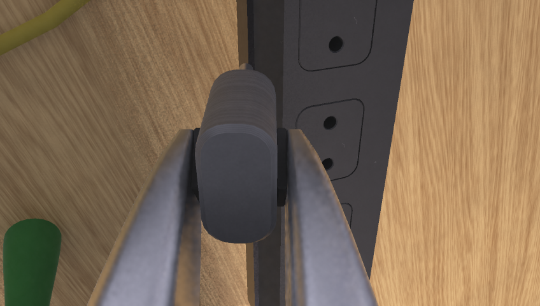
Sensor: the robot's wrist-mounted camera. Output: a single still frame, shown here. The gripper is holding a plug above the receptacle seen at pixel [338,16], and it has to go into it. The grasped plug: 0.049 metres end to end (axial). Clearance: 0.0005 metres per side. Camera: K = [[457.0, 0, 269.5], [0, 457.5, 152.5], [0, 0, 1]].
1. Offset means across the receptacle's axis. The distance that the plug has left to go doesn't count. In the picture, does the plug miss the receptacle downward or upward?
It misses downward in the picture.

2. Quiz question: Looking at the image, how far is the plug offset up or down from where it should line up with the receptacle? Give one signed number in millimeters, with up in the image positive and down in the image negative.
-18.6 mm

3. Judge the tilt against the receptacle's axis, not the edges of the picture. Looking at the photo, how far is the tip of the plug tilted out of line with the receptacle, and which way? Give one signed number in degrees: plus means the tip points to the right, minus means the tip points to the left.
21°

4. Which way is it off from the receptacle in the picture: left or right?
Left

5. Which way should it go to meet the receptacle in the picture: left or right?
Right

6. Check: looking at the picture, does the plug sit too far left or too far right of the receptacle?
Too far left
